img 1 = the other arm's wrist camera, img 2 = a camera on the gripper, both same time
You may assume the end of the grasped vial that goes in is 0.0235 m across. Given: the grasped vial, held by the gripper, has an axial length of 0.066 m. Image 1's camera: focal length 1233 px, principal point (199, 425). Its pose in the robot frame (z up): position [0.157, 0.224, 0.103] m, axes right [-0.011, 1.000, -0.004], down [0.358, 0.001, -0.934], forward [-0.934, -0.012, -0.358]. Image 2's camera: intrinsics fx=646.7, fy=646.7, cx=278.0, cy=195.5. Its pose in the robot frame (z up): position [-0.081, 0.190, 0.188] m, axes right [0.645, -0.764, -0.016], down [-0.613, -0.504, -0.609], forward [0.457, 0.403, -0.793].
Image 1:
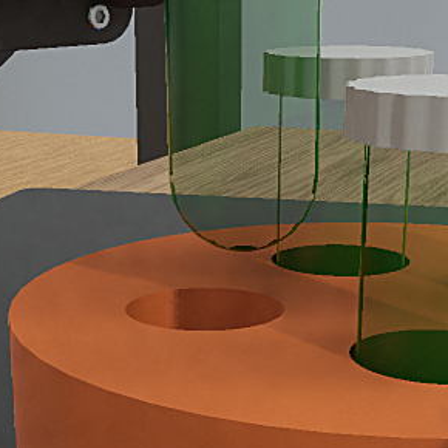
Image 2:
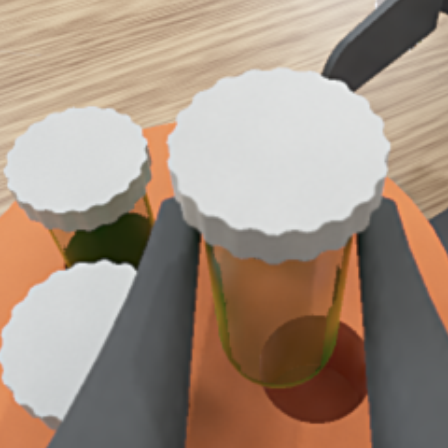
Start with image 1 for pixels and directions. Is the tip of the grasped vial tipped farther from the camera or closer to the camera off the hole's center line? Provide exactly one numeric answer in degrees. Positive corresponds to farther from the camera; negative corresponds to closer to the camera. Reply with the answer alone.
1
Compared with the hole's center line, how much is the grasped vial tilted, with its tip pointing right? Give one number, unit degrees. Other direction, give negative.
1
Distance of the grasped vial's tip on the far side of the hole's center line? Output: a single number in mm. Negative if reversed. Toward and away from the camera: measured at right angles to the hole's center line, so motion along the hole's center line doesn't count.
5.4
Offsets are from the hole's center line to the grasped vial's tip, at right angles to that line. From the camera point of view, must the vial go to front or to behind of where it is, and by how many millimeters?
To front, 5.4 mm
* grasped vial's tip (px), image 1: (243, 248)
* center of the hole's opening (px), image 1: (204, 308)
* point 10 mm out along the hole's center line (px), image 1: (204, 246)
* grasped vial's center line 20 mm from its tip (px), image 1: (243, 121)
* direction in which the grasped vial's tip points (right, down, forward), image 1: [0.02, 0.93, 0.37]
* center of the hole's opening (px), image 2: (315, 366)
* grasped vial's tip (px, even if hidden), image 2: (278, 351)
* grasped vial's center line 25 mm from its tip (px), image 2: (278, 293)
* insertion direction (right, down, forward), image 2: [0.02, 0.61, 0.79]
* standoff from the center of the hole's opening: 8.4 mm
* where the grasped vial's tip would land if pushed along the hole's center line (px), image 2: (279, 366)
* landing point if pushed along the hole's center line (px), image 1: (243, 299)
